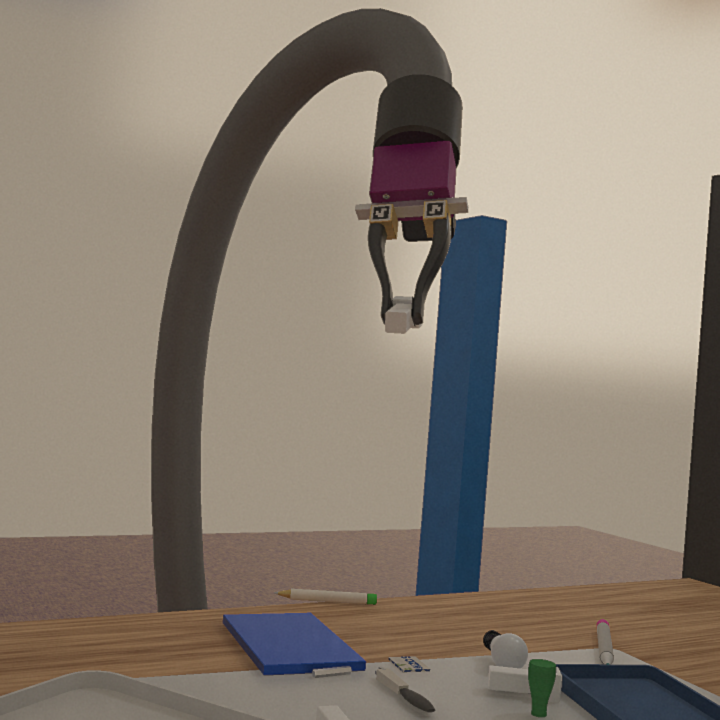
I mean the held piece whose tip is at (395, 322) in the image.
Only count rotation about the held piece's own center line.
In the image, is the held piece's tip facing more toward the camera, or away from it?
Toward

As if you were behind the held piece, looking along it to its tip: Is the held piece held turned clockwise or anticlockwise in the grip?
Anticlockwise

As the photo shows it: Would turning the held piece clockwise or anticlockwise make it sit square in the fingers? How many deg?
Anticlockwise, 6°
